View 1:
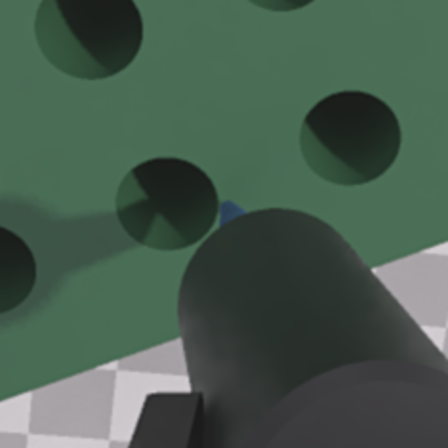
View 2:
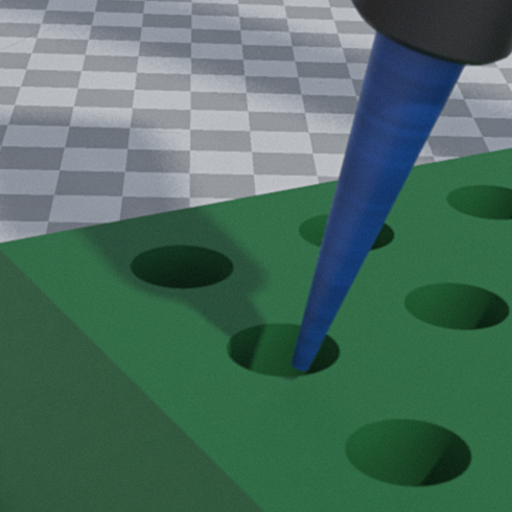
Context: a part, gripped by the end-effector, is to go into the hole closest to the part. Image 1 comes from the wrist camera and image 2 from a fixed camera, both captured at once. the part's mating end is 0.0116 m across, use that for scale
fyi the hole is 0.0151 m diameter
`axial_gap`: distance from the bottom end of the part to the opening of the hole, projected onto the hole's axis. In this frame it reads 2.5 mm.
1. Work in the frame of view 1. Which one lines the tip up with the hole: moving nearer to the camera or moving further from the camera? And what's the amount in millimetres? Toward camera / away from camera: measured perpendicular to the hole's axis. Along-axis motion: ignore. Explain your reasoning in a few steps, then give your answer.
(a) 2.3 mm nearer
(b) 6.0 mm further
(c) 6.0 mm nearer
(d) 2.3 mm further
View 1: tip at (228,208), hole at (167,204)
View 2: tip at (300,364), hole at (283,349)
Let g be the gap along the axis, d the offset away from view 1's camera, and s the offset to the right in view 1
s ≈ 8.8 mm
In view 1 it looks -1.4 mm out along the axis: 0.43 g + 0.9 d - 0.05 s = -1.4
In view 2 it looks -1.9 mm out along the axis: 0.88 g - 0.47 s = -1.9
Solving: g = 2.5 mm, d = -2.3 mm
=> d
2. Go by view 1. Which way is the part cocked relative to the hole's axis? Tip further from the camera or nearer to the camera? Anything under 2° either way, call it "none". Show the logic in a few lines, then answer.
Tip at (228,208)
50 mm back along its center line: (273,302)
If it were straight, that would be at (199,411)
The difference has a component of 109.3 px nearer to the camera
At about 8.54 px/mm, that's 109.3 / 8.54 = 12.8 mm
Its tail end leans asin(12.8 / 50) = 15° that way, so its tip points further from the camera
=> further
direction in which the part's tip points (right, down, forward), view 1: [-0.24, -0.03, 0.97]
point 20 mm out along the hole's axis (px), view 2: (290,210)
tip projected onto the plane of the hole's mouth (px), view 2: (299,382)
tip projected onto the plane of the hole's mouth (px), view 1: (229,201)
